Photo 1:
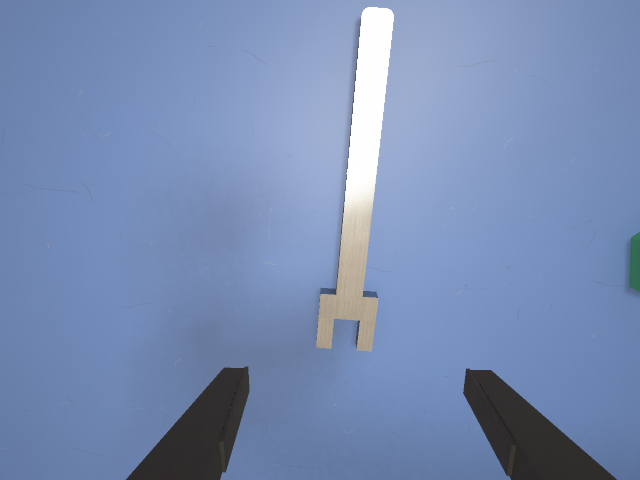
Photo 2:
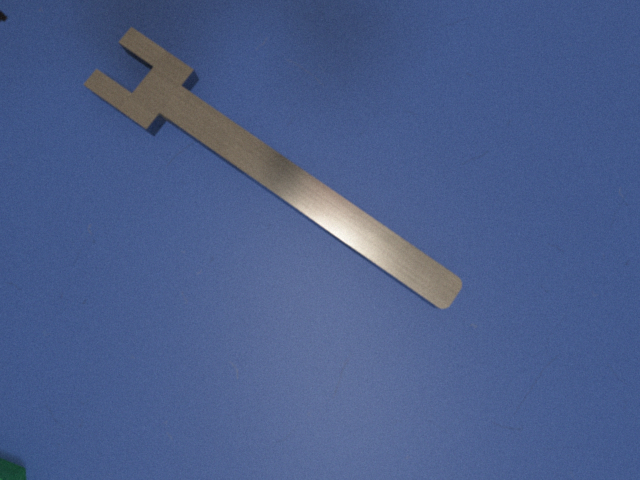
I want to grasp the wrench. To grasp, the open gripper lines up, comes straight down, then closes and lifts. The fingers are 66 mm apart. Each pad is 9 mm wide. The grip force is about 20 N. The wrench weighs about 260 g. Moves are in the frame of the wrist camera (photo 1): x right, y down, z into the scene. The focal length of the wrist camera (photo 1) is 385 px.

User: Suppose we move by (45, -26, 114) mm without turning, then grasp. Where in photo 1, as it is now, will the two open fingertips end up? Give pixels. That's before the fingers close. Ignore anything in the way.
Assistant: (358, 266) and (468, 267)

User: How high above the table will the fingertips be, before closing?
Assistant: 5 mm

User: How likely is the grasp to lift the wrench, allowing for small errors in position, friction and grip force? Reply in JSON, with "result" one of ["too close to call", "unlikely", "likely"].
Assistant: {"result": "unlikely"}
